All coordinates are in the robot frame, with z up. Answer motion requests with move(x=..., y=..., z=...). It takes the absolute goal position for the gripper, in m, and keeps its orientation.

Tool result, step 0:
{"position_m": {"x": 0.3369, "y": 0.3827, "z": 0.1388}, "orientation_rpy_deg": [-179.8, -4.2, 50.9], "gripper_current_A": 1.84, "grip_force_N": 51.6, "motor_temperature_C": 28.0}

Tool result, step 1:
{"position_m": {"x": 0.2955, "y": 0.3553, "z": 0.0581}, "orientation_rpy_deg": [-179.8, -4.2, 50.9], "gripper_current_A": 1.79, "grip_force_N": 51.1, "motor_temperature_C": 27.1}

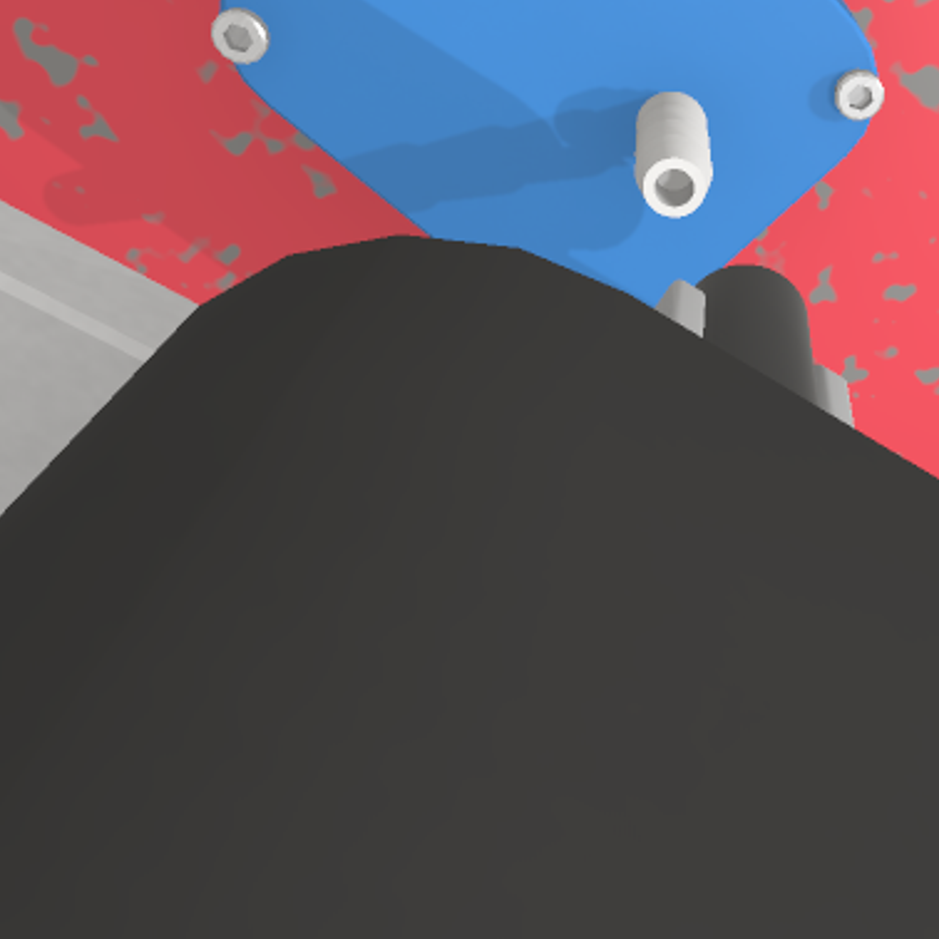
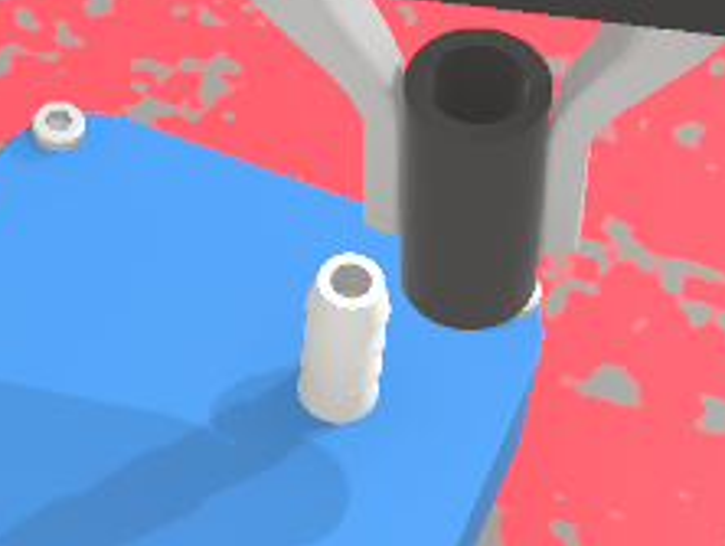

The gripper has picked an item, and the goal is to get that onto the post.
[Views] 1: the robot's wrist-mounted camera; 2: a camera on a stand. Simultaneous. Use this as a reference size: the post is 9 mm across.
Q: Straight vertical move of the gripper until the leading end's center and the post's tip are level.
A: move(x=0.2955, y=0.3553, z=0.0464)

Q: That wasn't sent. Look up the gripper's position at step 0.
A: {"x": 0.3369, "y": 0.3827, "z": 0.1388}

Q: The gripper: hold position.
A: move(x=0.2955, y=0.3553, z=0.0581)
